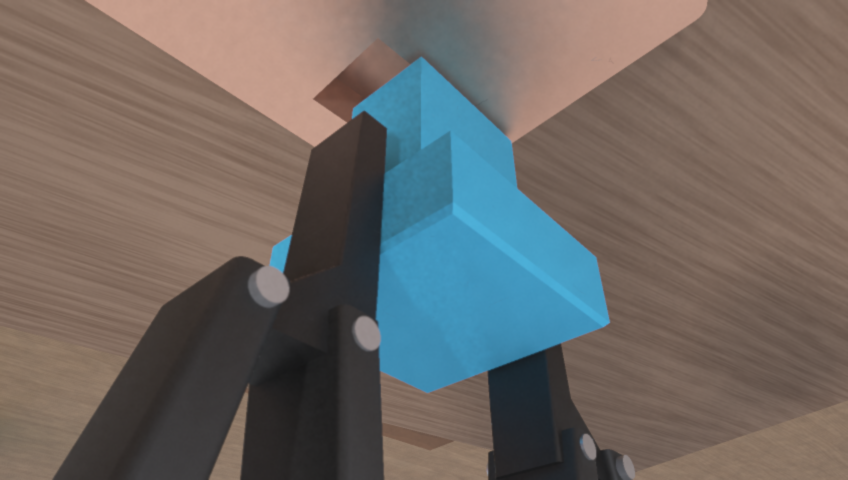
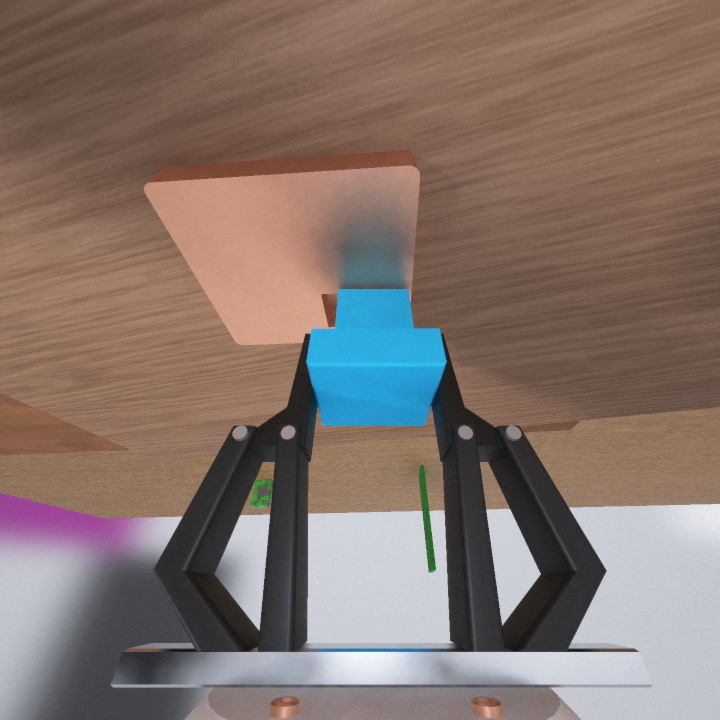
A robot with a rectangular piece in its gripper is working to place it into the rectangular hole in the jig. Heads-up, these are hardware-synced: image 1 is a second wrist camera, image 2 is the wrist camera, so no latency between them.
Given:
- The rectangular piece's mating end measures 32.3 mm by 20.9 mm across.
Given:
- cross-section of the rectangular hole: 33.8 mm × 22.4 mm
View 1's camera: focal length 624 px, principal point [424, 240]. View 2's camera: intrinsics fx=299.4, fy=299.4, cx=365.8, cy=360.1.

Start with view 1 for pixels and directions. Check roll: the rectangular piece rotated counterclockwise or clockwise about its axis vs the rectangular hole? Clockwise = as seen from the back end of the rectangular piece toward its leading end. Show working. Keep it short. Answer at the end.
Across its leading end, its midline runs from [405, 141] to [465, 100]
Matched to the rectangular hole, that would run from [407, 142] to [463, 99]
So it's rolled about 3° clockwise
Answer: clockwise
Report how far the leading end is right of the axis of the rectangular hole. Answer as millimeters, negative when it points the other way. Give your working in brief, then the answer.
Leading end at [434, 121], rectangular hole at [400, 112]
Gap along the axis ≈ 0.1 mm
Pushed straight in, it lands at [434, 121]
Its miss has a component of 33.8 px right
Scale that way ≈ 4.28 px/mm
Offset = 33.8 / 4.28 = 7.9 mm
Answer: 7.9
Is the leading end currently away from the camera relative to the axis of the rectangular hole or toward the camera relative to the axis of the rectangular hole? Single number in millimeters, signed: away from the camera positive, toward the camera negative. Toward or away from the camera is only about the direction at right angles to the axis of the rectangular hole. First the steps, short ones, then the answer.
View 1: leading end at [434, 121], rectangular hole at [400, 112]
View 2: leading end at [372, 304], rectangular hole at [358, 310]
Let g be the gap along the axis, d the offset away from view 1's camera, and s the offset to the right in view 1
s ≈ 7.9 mm
In view 1 it looks 1.8 mm out along the axis: 0.65 g + 0.76 d - 0.03 s = 1.8
In view 2 it looks 7.1 mm across the axis (right is positive): 0.76 d + 0.65 s = 7.1
Solving: g = 0.1 mm, d = 2.6 mm
Answer: 2.6
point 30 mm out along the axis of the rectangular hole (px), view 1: [397, 210]
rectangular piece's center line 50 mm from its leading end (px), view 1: [437, 302]
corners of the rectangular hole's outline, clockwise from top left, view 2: [321, 294], [392, 290], [391, 324], [328, 327]
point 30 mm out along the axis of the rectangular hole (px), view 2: [357, 357]
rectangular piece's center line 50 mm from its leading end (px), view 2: [374, 391]
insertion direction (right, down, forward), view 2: [0.00, -0.79, 0.61]
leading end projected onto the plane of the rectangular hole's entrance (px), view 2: [372, 304]
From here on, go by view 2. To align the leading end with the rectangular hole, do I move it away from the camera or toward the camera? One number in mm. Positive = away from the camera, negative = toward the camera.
4.0
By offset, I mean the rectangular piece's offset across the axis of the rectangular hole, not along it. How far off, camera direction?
4.0 mm too close to the camera.
